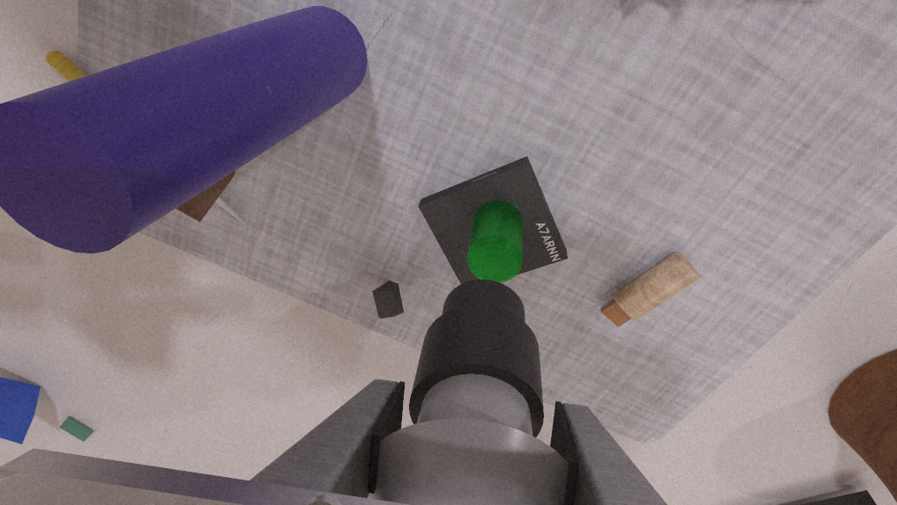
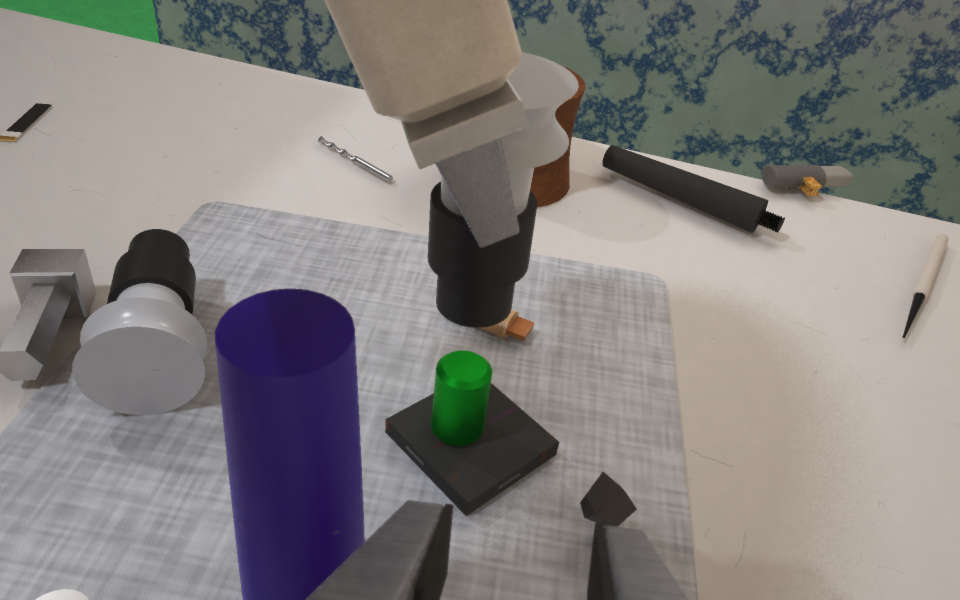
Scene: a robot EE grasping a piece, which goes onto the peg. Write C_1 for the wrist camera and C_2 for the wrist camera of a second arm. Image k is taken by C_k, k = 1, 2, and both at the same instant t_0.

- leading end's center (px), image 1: (483, 313)
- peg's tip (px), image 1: (494, 263)
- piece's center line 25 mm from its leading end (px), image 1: (479, 370)
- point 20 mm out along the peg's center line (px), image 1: (491, 295)
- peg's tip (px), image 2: (464, 365)
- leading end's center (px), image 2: (473, 304)
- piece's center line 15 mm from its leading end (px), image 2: (477, 266)
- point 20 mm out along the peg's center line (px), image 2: (470, 322)
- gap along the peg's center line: 29 mm
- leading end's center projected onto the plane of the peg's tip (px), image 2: (465, 369)
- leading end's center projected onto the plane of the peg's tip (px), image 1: (489, 262)

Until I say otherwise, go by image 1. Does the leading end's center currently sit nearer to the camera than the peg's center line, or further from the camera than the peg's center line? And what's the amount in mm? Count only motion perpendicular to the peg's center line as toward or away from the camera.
0 mm

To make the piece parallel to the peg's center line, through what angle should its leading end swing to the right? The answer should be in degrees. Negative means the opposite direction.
1.1

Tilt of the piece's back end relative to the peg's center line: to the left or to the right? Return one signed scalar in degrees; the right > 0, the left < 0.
1.1

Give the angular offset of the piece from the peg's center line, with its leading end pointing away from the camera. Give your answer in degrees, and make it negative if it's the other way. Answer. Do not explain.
1.1
